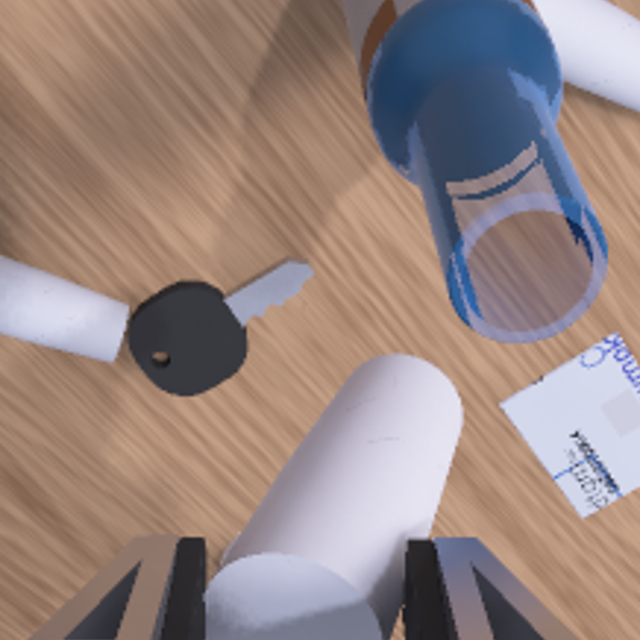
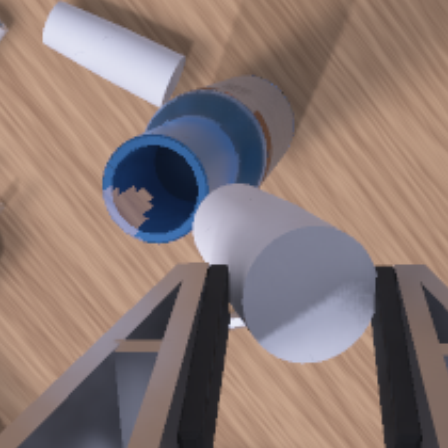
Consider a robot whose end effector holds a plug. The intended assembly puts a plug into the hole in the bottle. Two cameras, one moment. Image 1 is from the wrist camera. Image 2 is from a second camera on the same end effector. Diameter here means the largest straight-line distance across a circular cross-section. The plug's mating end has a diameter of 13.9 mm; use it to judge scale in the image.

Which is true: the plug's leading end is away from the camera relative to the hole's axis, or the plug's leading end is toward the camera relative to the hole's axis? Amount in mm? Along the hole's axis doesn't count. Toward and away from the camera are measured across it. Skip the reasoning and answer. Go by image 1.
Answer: toward, 6.2 mm
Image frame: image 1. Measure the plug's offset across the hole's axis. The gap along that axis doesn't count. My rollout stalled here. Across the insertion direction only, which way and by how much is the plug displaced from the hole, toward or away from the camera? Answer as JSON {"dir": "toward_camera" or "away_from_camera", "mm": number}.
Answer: {"dir": "toward_camera", "mm": 6.2}
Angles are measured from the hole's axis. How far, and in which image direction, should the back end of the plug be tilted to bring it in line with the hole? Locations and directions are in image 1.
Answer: 18° to the right
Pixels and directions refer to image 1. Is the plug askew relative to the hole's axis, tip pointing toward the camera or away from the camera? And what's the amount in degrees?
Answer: away, 9 deg
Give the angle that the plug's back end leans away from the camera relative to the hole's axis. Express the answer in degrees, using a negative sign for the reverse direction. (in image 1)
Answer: -9
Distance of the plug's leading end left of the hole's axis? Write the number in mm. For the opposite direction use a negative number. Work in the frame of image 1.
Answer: 15.7
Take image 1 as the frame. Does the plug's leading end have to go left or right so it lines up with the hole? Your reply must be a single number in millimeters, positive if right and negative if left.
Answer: 15.7
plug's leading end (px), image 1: [400, 411]
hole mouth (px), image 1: [527, 272]
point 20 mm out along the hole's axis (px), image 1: [562, 368]
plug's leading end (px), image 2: [236, 227]
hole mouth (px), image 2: [154, 190]
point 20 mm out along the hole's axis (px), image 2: [126, 209]
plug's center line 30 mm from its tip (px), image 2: [297, 283]
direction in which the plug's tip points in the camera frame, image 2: [-0.24, -0.35, 0.90]
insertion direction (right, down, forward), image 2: [0.11, -0.33, 0.94]
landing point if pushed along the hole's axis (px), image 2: [259, 196]
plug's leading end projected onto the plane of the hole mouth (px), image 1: [373, 270]
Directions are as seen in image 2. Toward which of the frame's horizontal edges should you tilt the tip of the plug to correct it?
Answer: Toward the bottom edge
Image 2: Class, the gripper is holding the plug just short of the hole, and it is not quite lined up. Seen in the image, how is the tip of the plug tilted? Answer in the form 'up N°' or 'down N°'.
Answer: up 2°
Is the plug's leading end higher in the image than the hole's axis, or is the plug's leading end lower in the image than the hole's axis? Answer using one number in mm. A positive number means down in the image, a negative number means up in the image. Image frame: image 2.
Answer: 0.8
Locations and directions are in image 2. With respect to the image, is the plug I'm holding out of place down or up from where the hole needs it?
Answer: down
